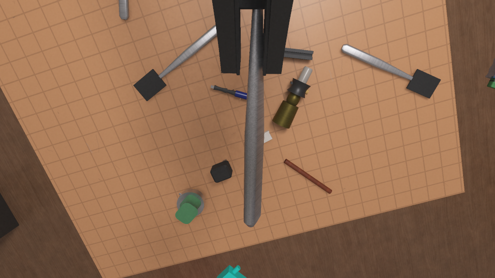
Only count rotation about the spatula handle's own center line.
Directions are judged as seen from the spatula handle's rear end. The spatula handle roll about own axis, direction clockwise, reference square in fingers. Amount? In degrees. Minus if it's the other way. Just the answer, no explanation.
28
